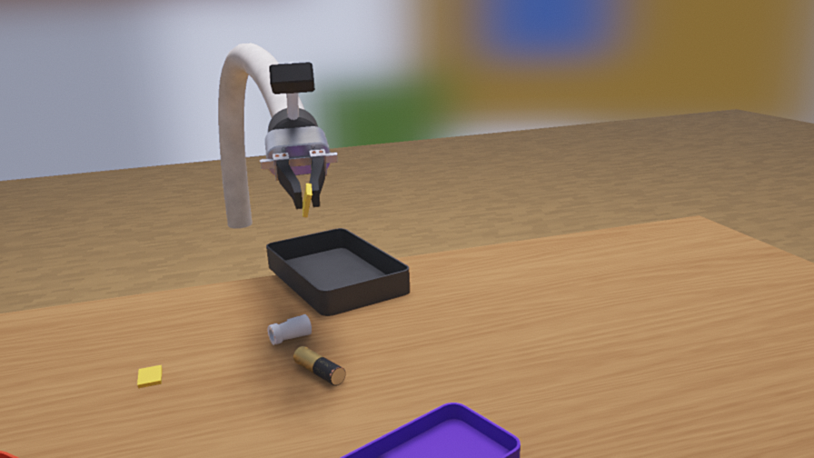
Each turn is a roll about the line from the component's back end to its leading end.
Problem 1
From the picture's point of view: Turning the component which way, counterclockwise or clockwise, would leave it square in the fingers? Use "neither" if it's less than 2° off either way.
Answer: counterclockwise
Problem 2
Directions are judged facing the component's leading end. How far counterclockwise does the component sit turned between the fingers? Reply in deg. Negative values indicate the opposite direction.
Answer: -15.4
